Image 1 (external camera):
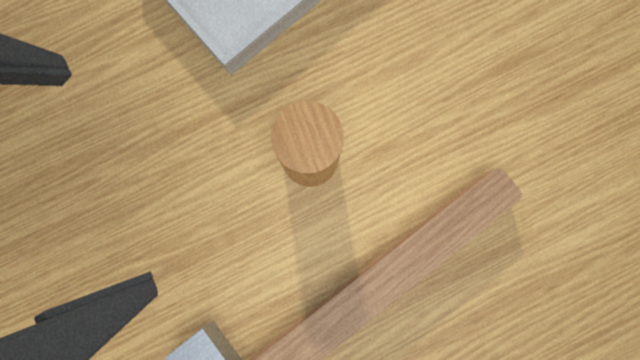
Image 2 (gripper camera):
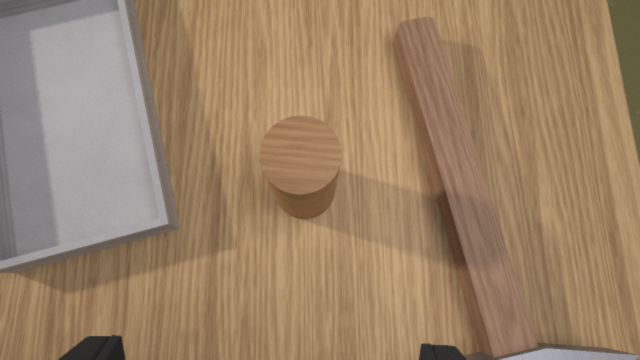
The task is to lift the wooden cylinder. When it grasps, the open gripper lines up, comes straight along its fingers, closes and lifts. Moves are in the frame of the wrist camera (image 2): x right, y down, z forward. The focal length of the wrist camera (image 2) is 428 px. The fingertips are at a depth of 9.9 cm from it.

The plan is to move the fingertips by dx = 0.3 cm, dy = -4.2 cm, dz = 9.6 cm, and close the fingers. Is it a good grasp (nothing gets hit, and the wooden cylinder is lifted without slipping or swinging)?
Yes

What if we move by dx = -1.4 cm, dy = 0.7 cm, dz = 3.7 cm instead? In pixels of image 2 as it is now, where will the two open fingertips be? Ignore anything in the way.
(132, 324) and (346, 330)

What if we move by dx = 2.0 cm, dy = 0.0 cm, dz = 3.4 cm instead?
(238, 303) and (456, 309)

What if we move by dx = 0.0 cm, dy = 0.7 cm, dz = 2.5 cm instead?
(164, 335) and (398, 341)

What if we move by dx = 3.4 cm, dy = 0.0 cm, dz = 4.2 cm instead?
(285, 297) and (492, 302)

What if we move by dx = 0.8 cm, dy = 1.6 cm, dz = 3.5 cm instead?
(199, 354) and (417, 359)
